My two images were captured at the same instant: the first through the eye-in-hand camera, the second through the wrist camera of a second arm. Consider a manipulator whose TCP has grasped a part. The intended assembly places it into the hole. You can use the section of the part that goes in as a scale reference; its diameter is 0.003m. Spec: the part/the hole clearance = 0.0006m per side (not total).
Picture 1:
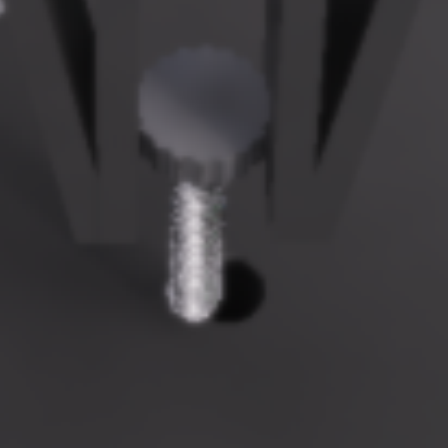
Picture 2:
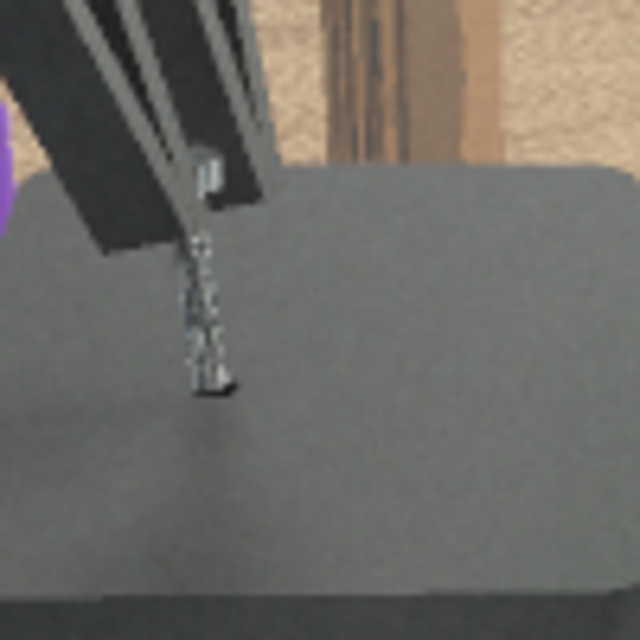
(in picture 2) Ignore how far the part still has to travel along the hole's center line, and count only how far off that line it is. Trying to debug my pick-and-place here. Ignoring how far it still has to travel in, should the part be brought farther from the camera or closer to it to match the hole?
Farther
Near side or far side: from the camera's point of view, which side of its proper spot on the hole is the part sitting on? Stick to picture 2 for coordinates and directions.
Near side
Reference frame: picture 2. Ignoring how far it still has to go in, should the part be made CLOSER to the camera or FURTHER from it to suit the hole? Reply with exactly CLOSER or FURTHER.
FURTHER
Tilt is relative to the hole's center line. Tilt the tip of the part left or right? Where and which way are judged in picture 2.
Left
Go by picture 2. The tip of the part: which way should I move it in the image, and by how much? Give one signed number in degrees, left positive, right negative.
4°
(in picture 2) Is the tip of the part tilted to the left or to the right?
The tip is tilted to the right.
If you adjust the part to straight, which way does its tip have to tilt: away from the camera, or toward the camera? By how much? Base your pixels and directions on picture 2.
Away from the camera, 3 degrees
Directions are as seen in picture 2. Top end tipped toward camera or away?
away
